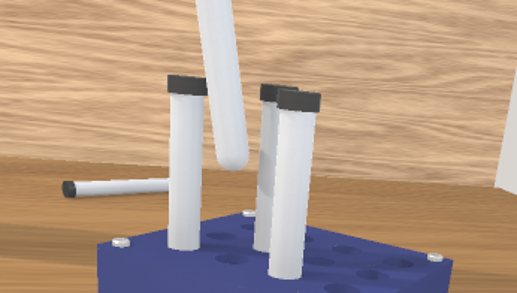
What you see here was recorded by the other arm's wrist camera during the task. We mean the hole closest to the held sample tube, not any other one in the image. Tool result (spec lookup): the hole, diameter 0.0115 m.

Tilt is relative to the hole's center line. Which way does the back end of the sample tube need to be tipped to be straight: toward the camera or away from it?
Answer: The back end needs to be tipped toward the camera.

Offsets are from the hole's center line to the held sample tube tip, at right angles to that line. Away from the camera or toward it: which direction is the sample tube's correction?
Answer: Toward the camera.

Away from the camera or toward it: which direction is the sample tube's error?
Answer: Away from the camera.

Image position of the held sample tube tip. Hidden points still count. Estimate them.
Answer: (234, 170)

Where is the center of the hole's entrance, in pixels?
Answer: (232, 259)

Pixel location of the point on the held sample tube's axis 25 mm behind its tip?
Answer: (224, 90)

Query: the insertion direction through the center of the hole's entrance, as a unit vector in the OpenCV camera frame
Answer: [-0.10, 0.93, 0.34]

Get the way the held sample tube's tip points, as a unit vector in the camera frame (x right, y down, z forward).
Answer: [0.08, 0.95, 0.31]

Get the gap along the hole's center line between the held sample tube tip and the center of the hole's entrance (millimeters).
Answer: 28.6

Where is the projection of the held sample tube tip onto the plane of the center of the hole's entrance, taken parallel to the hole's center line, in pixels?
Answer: (230, 254)
